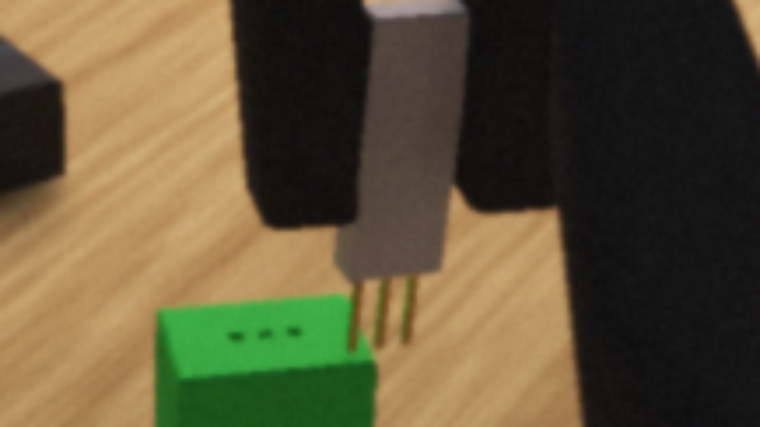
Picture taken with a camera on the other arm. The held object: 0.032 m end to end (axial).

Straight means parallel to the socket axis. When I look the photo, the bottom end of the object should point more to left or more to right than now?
right
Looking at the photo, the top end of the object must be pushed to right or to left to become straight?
left
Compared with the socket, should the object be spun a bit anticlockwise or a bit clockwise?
clockwise
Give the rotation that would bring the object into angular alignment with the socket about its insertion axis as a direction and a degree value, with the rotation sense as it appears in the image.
clockwise 9 deg
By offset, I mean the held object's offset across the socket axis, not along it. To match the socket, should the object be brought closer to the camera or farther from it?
Farther
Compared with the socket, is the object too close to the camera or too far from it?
Too close
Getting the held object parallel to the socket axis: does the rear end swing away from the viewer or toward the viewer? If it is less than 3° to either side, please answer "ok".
ok
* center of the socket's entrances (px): (265, 334)
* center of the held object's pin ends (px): (378, 346)
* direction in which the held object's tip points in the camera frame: [-0.10, 0.90, 0.42]
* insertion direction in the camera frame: [-0.05, 0.90, 0.44]
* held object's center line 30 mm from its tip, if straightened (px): (395, 28)
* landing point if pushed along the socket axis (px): (378, 349)
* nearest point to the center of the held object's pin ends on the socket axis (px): (265, 331)
